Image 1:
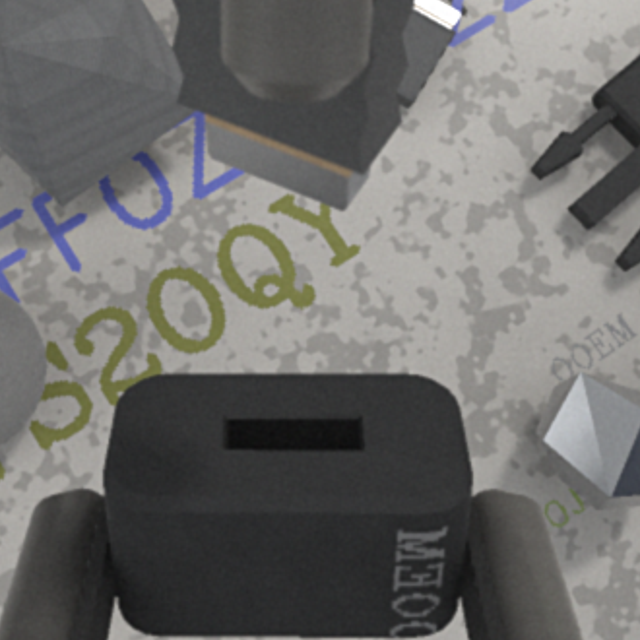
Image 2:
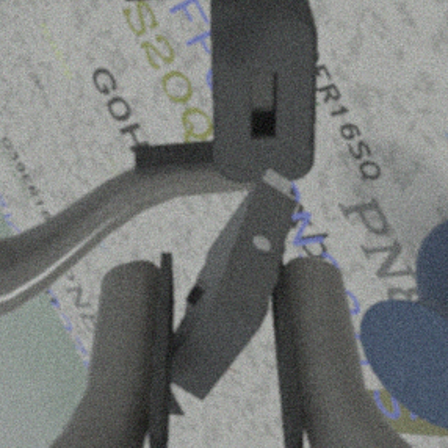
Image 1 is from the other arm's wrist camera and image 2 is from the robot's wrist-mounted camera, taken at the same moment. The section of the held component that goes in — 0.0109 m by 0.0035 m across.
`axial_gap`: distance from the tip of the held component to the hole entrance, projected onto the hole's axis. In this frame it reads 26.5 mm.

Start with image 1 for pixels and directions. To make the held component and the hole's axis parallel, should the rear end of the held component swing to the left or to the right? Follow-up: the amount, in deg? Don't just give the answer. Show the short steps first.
Tip at (287, 170)
10 mm back along its center line: (289, 58)
If it were straight, that would be at (287, 37)
The difference has a component of 1.8 px to the right
At about 15.61 px/mm, that's 1.8 / 15.61 = 0.1 mm
Its rear end leans asin(0.1 / 10) = 1° that way, so its tip points to the left
Final answer: 1° left

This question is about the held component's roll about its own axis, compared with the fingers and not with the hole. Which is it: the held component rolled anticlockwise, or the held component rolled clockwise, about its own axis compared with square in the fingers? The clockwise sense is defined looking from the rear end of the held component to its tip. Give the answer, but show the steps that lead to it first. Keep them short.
Across its tip, its midline runs from (224, 144) to (354, 196)
Square in the fingers, that would run from (213, 169) to (362, 170)
So it's rolled about 29° clockwise
Final answer: Clockwise

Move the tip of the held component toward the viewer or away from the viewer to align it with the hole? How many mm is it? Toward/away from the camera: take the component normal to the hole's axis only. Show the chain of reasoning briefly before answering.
Image 1: tip at (287, 170), hole at (293, 431)
Image 2: tip at (260, 202), hole at (263, 106)
Let g be the gap along the axis, d the offset away from image 1's camera, and s the offset to the right in image 1
s ≈ -0.4 mm
In image 1 it looks 17.8 mm out along the axis: 0.72 g + 0.69 d = 17.8
In image 2 it looks -1.9 mm across the axis (right is positive): 0.99 d - 0.11 s = -1.9
Solving: g = 26.6 mm, d = -2.0 mm
Final answer: 2.0 mm away

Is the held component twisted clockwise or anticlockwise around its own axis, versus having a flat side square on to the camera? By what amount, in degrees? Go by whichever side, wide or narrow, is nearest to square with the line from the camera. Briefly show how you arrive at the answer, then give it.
Across its tip, its midline runs from (224, 144) to (354, 196)
Square to the camera, that would run from (213, 169) to (362, 171)
So it's rolled about 28° clockwise
Final answer: 28° clockwise

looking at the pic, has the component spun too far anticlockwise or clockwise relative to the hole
clockwise

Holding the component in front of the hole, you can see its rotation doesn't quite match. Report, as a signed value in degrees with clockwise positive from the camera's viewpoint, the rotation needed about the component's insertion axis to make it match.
-29 degrees

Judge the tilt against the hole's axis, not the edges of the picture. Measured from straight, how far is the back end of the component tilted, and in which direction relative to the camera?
15°, toward the camera

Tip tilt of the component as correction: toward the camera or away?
As correction, the tip should be tilted 15° toward the camera.
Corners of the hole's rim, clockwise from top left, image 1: (227, 416), (358, 416), (361, 447), (225, 447)
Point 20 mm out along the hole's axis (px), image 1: (293, 232)
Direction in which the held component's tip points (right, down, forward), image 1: [0.00, 0.69, 0.72]
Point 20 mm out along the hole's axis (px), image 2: (272, 177)
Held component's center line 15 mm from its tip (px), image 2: (233, 279)
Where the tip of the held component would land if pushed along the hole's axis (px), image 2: (251, 104)
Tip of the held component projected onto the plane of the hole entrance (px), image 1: (288, 448)
